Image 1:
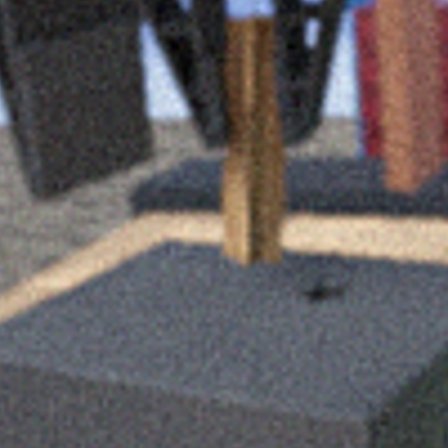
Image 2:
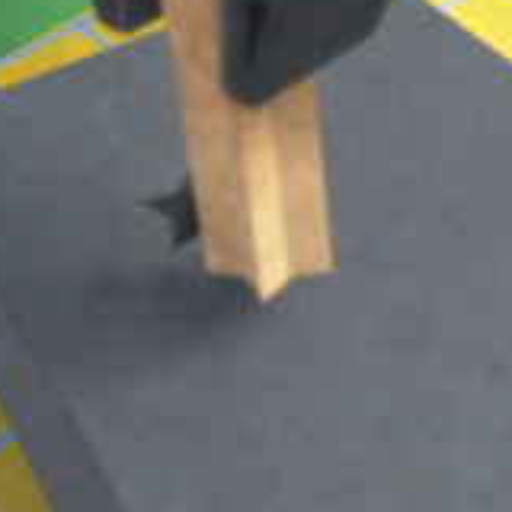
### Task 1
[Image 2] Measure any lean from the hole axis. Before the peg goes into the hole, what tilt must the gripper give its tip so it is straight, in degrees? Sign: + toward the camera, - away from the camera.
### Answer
-8.2°
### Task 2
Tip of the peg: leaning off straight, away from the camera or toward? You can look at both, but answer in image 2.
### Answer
Toward
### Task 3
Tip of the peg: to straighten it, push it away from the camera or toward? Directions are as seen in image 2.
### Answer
Away
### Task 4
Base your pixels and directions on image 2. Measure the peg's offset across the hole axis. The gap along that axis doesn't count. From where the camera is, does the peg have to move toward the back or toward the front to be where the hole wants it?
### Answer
back
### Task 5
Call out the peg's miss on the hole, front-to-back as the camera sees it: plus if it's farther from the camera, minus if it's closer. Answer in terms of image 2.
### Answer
-15.1 mm
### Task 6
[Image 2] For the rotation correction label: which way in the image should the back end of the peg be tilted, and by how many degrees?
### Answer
Right, 3.6°
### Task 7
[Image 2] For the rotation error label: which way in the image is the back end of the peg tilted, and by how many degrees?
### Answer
Left, 3.6°
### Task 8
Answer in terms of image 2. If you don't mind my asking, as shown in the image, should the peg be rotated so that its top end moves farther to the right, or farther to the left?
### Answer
Its top end should move 3.6° farther to the right.
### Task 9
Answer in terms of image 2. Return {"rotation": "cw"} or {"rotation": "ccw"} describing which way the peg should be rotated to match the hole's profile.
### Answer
{"rotation": "cw"}
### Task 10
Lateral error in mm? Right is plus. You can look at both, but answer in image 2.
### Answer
7.1 mm
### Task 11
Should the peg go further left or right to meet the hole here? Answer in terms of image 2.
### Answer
left
